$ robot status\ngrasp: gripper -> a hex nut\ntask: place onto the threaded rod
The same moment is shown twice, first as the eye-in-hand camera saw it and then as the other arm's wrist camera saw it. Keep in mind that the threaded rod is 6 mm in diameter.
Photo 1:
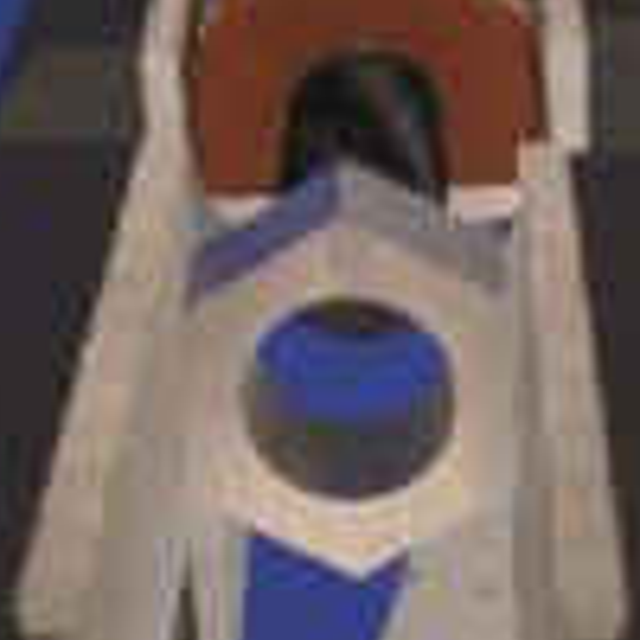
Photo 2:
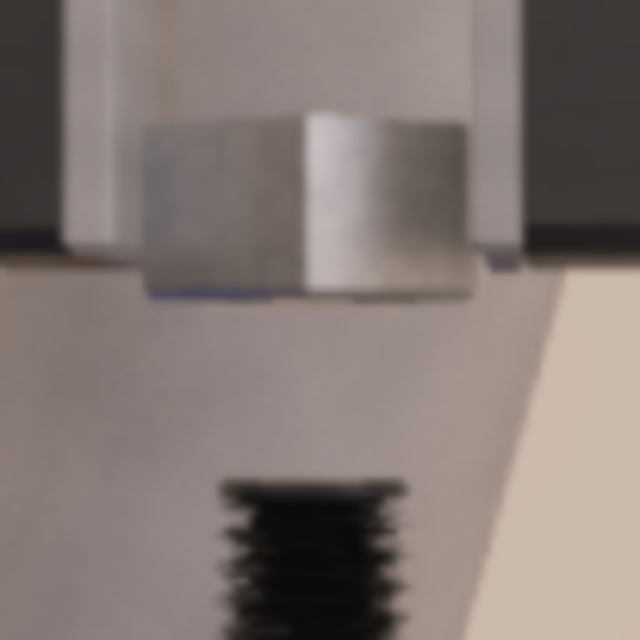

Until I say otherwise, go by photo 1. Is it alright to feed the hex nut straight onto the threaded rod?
Yes. It's lined up and straight, so push it straight on.
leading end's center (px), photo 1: [353, 327]
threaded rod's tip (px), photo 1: [358, 258]
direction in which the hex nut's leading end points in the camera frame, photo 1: [0.01, -0.17, 0.99]
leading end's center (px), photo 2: [312, 303]
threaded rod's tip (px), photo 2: [313, 480]
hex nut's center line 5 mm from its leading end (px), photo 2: [312, 134]
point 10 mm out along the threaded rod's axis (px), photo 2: [313, 143]
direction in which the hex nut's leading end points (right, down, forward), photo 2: [0.00, 1.00, 0.00]
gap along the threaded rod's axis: 5.3 mm
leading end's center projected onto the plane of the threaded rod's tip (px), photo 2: [312, 480]
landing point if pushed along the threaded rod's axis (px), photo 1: [357, 261]

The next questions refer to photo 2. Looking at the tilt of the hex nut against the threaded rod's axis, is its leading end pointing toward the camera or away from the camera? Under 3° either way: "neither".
neither
